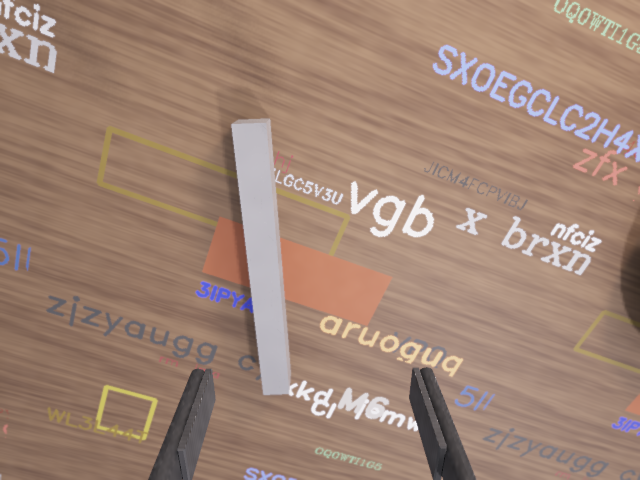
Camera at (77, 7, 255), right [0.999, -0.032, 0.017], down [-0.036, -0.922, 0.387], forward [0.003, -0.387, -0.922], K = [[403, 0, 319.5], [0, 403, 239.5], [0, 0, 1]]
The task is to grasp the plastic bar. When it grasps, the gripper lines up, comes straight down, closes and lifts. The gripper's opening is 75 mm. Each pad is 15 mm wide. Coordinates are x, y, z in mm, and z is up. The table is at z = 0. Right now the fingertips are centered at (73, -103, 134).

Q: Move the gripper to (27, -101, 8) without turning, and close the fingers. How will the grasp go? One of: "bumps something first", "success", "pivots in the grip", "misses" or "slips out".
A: success
